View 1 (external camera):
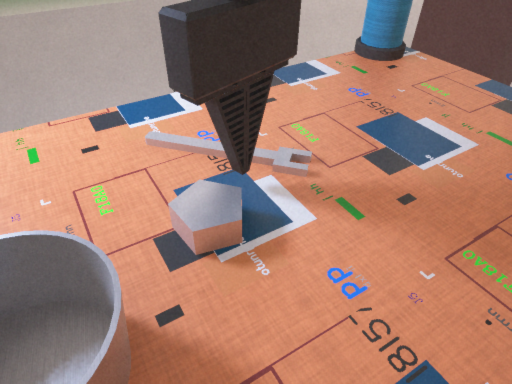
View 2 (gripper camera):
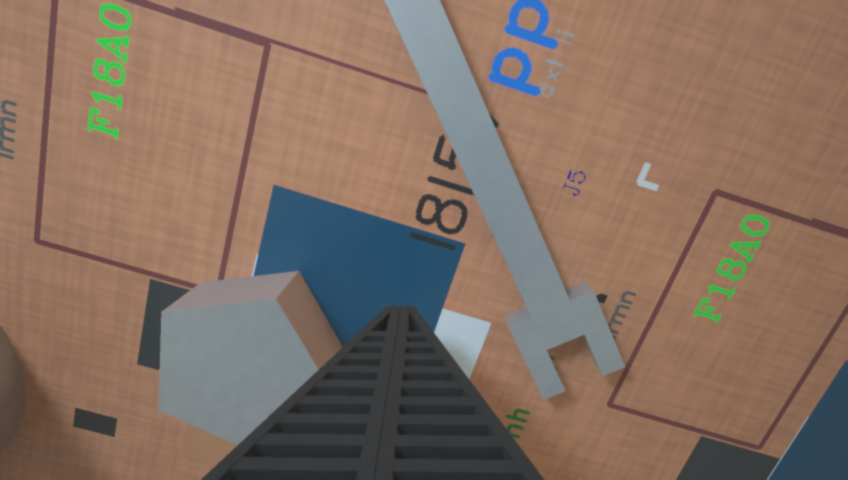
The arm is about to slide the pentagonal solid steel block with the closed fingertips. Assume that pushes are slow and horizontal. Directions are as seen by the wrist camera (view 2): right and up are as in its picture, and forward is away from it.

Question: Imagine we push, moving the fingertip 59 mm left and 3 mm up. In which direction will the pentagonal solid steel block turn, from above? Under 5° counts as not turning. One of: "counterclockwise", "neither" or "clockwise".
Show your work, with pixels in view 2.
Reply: The push goes from (400, 323) to (242, 314).
In view 2, it goes mostly left.
The center of mass is at (252, 355). Projected to the push's height, it's at (244, 366).
The push's line passes above the center of mass.
Pushing left, above the center of mass, turns it counterclockwise.
Answer: counterclockwise
